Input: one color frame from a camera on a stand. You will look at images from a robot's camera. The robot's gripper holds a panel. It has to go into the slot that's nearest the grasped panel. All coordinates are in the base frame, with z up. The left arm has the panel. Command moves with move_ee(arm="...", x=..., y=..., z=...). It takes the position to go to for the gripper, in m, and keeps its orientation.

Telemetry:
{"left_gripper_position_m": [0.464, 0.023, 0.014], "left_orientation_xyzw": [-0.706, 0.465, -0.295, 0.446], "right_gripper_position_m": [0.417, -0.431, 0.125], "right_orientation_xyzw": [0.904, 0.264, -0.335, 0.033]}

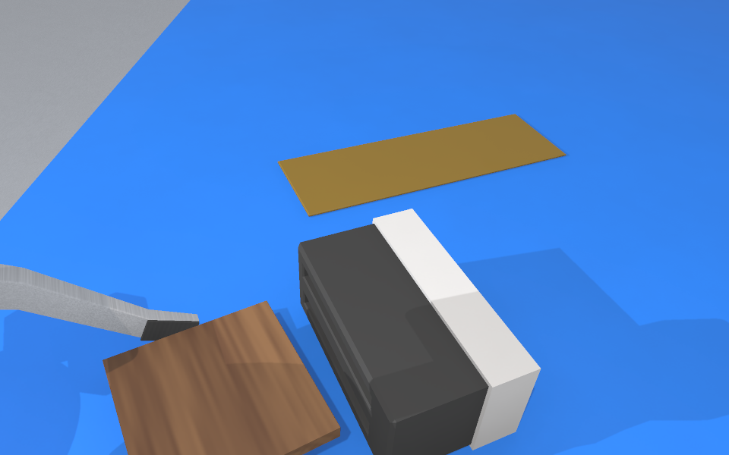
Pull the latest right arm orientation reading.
[0.904, 0.264, -0.335, 0.033]
